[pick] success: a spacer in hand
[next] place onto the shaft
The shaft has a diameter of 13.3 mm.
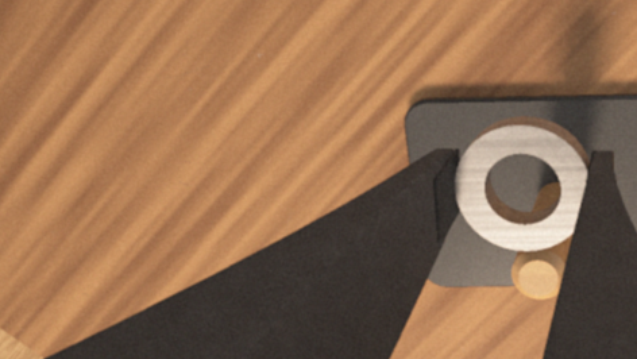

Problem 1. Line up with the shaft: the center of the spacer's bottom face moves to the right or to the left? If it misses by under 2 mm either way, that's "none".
Right
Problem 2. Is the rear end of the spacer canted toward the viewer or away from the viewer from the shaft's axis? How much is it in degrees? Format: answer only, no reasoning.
0.0°
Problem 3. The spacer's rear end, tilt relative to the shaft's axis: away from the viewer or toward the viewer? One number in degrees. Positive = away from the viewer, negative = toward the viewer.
0.0
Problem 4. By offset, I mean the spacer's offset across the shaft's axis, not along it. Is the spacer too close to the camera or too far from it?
Too close
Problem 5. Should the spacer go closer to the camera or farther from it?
Farther
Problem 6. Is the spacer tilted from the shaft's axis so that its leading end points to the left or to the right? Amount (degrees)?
0.0°
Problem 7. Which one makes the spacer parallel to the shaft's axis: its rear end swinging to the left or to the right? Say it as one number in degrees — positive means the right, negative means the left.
0.0
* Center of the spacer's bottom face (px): (527, 177)
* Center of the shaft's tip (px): (538, 278)
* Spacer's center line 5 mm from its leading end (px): (524, 187)
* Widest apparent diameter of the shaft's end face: 40 px
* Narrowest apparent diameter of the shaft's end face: 35 px
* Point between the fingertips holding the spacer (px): (526, 178)
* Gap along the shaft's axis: 6 mm
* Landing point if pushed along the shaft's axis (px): (531, 167)
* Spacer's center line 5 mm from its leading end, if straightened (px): (524, 187)
